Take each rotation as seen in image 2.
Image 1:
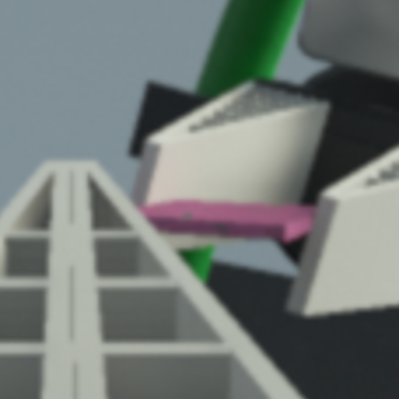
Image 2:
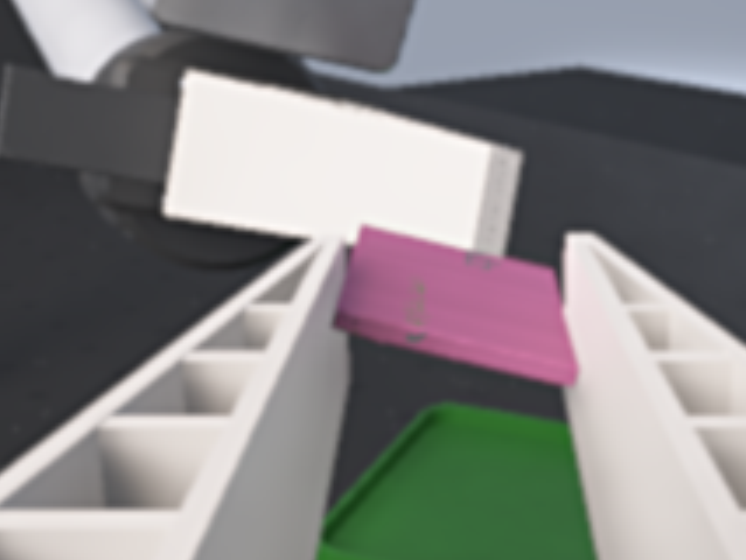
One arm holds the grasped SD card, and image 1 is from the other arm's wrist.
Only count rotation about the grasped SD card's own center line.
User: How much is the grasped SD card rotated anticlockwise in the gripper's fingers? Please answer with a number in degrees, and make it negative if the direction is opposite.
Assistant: -14
